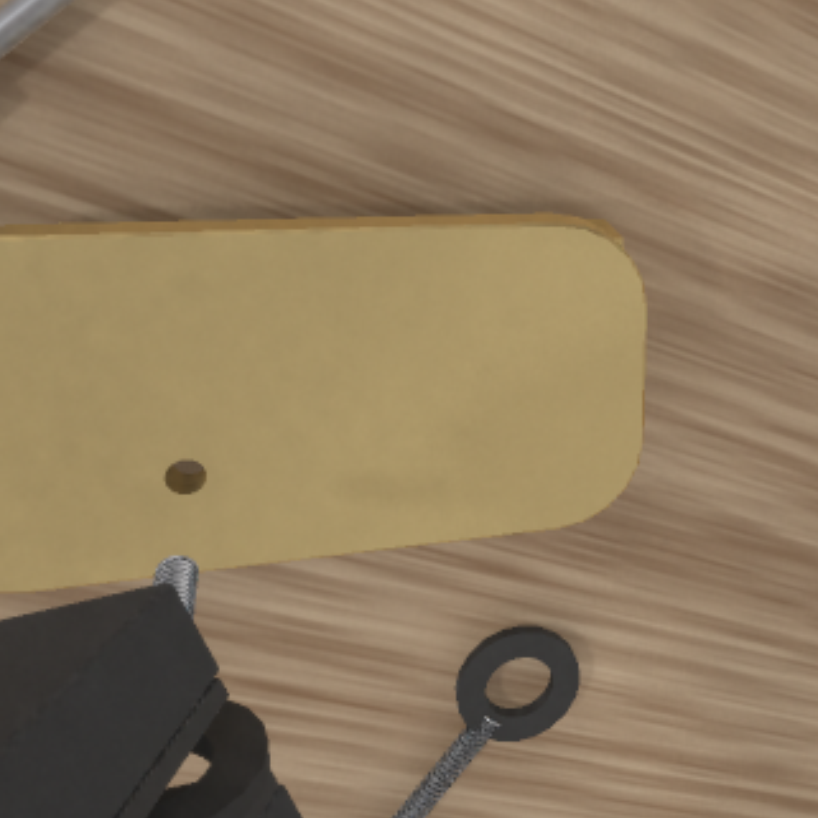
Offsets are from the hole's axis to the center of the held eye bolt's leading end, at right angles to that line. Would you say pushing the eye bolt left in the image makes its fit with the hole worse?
No
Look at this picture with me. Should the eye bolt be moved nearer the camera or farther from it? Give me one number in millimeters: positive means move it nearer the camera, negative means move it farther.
+0.7 mm
